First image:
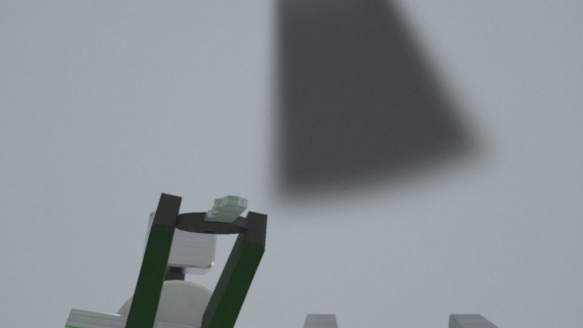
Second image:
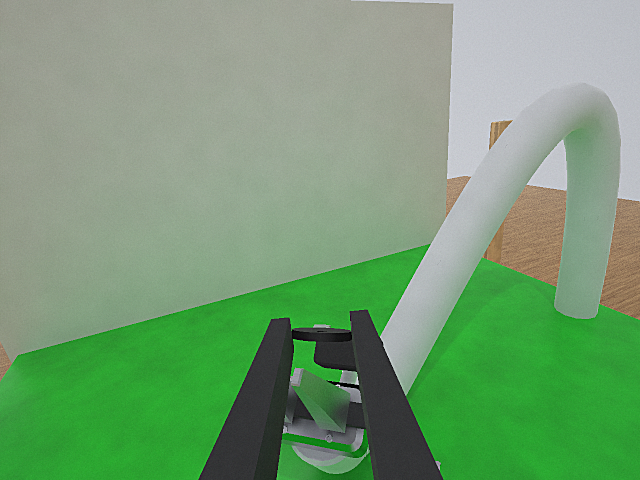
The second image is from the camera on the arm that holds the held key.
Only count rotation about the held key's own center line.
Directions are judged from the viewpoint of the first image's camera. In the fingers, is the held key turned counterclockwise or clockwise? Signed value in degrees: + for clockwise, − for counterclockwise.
-8
